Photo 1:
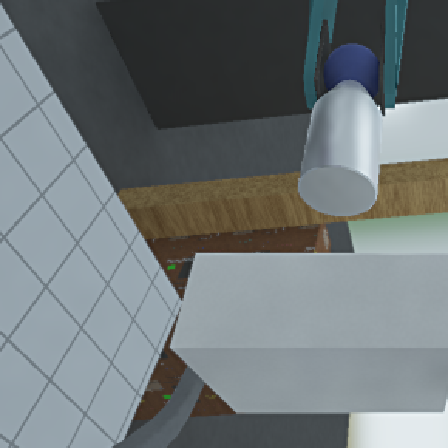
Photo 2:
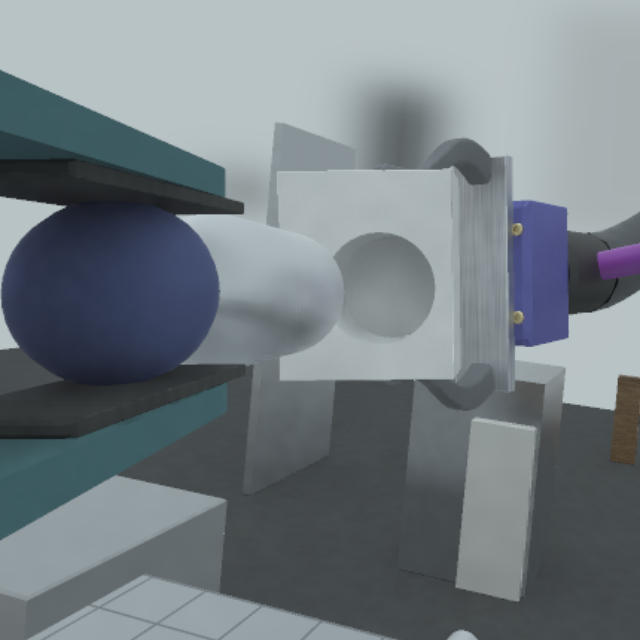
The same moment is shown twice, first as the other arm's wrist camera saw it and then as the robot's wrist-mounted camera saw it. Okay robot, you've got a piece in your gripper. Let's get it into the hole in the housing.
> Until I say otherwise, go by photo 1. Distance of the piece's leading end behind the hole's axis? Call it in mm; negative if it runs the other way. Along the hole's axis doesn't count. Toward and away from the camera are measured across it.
11.4
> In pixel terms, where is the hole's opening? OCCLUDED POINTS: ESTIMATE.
[320, 295]
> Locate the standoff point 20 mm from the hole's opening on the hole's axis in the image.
[327, 234]
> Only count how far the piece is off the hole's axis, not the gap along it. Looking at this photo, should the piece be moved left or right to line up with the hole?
It should be moved left.
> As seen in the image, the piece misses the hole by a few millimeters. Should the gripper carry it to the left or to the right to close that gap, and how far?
To the left, 2.0 mm
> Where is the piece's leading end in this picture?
[337, 193]
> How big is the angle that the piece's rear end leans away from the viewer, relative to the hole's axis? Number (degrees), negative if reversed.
-0.4
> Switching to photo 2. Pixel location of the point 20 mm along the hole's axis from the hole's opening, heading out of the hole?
[363, 290]
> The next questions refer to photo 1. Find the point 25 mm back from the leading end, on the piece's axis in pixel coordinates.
[344, 140]
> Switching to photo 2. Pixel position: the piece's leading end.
[284, 293]
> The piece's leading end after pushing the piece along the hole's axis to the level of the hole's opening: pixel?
[338, 288]
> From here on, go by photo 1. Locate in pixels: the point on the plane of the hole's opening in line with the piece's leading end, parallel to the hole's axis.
[326, 314]
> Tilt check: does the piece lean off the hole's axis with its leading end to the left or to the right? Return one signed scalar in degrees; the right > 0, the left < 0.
-1.7
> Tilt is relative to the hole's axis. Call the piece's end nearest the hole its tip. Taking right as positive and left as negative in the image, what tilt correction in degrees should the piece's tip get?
1.7°
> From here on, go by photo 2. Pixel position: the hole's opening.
[379, 288]
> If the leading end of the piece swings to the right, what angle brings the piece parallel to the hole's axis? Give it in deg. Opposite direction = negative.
0.0
